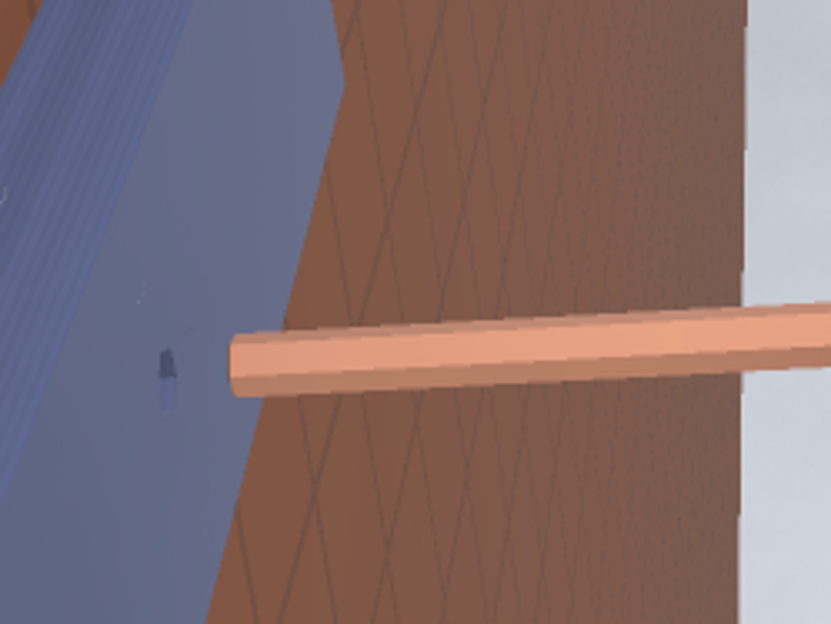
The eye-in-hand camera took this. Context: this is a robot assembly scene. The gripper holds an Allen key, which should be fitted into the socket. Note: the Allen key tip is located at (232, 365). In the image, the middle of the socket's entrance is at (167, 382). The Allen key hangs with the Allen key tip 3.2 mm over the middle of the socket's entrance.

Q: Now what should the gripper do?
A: Roll the Allen key 13.1° clockwise, as seen from its rear end. Shift the Allen key 1 mm down in the image and 1 mm toward the camera. Then slide it straight in.
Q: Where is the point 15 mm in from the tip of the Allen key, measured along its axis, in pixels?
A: (531, 350)
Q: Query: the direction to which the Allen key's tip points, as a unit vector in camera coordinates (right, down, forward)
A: [-0.99, 0.07, 0.11]
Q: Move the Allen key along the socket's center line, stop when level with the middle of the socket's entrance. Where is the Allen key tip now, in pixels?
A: (170, 368)
